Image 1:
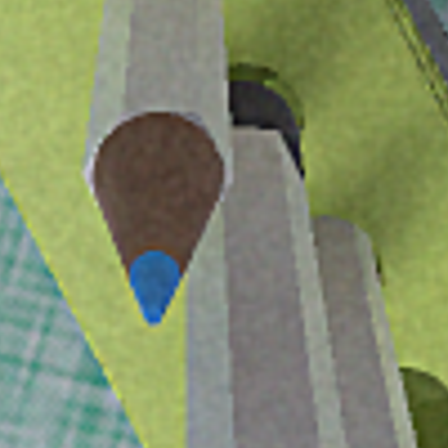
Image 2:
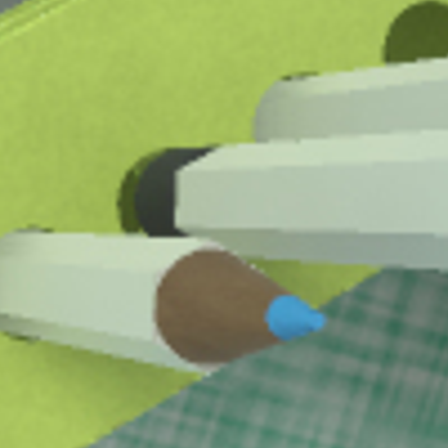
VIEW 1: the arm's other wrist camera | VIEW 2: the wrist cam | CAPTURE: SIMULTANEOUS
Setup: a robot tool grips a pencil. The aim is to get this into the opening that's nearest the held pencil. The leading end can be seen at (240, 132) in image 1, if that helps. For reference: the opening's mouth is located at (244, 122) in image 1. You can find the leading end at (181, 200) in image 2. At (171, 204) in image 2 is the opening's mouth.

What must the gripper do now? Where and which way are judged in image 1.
It's lined up and straight, so push it straight in.
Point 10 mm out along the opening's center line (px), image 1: (248, 167)
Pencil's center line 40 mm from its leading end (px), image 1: (259, 360)
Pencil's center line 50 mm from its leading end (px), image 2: (428, 199)
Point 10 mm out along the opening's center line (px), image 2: (209, 204)
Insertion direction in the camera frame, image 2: [-0.32, 0.01, 0.95]
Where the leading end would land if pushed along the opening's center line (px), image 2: (172, 200)
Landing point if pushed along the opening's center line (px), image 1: (240, 121)
